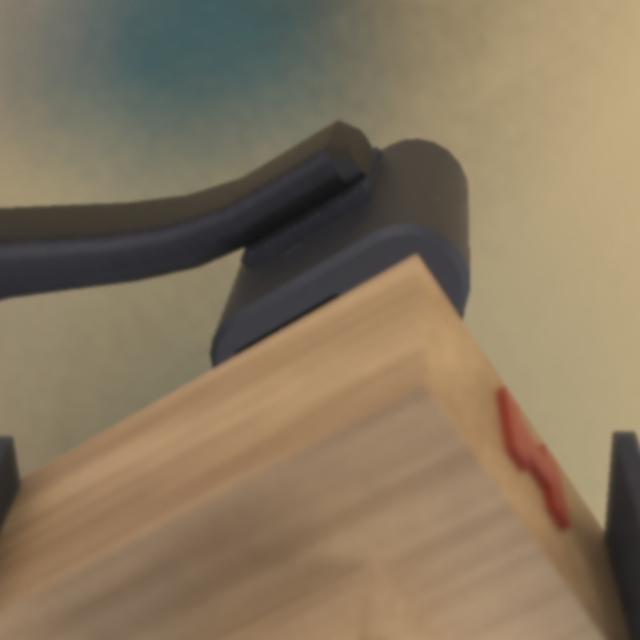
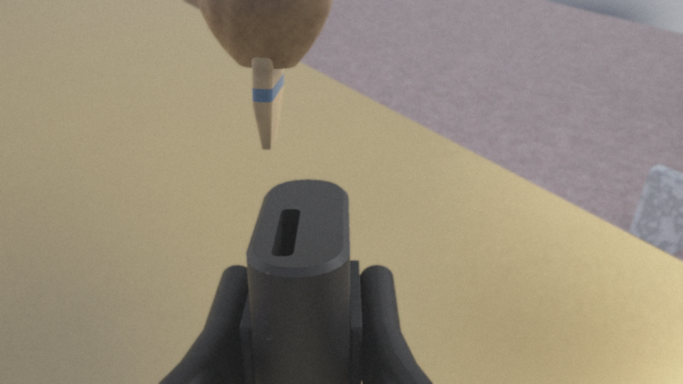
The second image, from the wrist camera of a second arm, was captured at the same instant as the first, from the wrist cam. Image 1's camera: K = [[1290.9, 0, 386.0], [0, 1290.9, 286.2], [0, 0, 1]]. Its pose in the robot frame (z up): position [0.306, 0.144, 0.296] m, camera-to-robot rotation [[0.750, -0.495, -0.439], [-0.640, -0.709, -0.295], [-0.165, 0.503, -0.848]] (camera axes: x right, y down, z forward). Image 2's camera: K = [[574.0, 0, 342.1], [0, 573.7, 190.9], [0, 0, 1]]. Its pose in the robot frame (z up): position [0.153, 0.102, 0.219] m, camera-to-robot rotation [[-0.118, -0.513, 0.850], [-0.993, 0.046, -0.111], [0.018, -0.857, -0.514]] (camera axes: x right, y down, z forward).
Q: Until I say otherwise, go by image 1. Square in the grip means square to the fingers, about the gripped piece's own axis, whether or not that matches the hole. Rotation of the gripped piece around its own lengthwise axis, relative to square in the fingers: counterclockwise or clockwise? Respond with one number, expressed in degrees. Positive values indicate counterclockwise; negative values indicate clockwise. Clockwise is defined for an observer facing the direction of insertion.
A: 32

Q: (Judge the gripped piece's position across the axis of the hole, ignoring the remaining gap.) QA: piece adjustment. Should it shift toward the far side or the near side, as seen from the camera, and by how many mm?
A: Far side, 9 mm

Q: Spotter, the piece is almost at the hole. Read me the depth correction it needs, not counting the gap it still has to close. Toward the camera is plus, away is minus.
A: -9 mm

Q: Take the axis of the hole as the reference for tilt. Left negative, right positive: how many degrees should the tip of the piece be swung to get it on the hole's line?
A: 3°

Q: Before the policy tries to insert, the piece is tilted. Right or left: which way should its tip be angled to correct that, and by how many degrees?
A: Right, 3 degrees
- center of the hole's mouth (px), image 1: [291, 332]
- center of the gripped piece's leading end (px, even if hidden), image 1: [331, 317]
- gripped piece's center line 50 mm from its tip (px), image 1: [306, 618]
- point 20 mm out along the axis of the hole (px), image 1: [269, 417]
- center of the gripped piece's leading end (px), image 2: [269, 143]
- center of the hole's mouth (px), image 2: [286, 230]
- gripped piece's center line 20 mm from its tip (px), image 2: [268, 13]
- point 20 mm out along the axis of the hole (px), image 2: [281, 102]
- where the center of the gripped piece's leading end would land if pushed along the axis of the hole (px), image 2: [272, 206]
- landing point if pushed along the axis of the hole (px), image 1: [339, 276]

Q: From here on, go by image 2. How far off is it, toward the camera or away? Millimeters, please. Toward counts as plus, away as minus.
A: -10 mm

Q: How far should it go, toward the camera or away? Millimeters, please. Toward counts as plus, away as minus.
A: +10 mm
